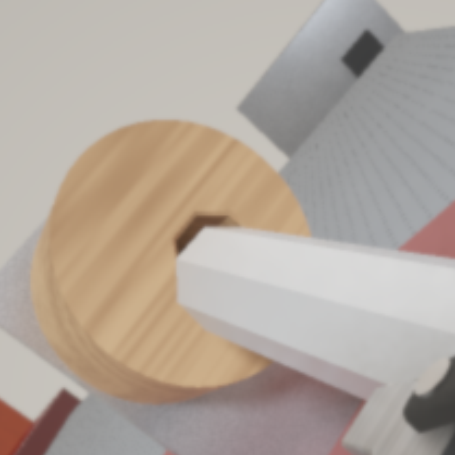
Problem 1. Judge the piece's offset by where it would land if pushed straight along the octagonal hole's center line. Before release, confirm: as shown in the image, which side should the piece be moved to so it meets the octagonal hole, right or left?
Right

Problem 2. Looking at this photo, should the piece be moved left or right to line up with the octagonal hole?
It should be moved right.

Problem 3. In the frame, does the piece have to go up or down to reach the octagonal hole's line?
It has to go up in the frame.

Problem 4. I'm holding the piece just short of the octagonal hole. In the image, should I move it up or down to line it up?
up

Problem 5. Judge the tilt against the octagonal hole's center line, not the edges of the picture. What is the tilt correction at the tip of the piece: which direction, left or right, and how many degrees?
Right, 6°

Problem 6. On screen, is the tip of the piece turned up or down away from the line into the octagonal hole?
up
